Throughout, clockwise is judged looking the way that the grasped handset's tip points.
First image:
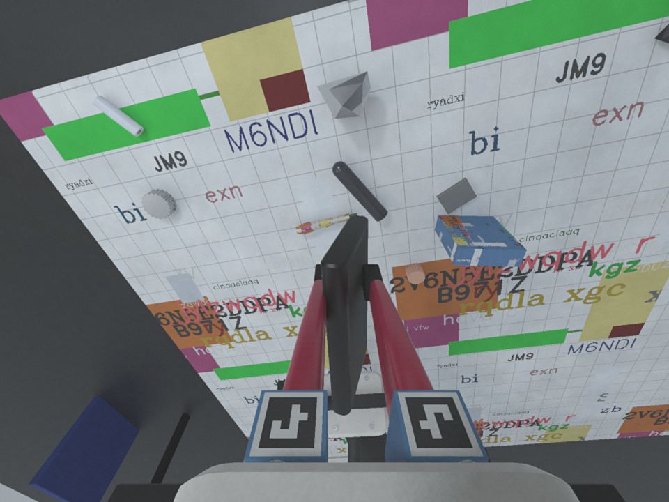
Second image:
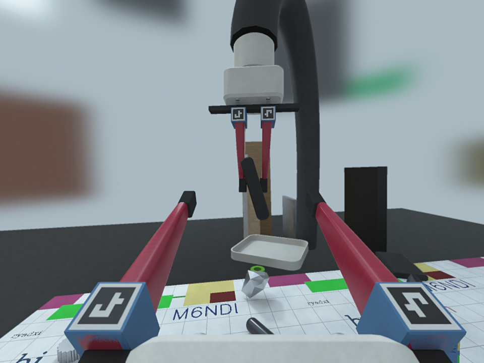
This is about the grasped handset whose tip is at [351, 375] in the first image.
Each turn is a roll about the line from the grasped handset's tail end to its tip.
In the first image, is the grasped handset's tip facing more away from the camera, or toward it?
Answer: away
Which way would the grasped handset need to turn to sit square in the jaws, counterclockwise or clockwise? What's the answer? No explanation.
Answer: counterclockwise
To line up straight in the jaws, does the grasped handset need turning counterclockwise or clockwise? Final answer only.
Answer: counterclockwise
